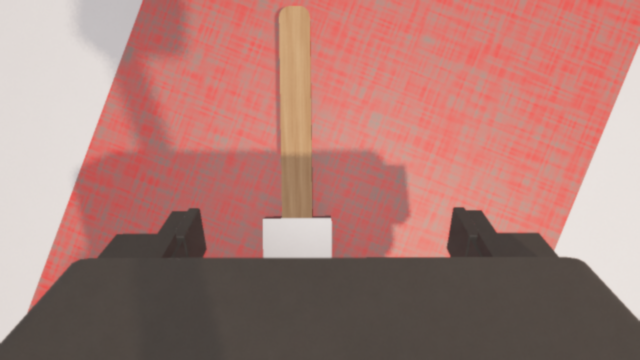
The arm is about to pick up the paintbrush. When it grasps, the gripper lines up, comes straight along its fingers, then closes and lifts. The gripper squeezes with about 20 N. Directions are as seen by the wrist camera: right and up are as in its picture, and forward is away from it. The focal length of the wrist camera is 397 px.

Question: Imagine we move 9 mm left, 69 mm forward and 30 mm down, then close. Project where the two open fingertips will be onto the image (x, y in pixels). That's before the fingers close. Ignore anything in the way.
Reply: [222, 264] and [396, 263]

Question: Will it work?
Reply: Yes.

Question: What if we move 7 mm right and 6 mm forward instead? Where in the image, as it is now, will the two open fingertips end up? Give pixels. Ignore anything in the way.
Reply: [224, 227] and [461, 226]

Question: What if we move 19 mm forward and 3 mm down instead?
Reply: [215, 229] and [435, 228]
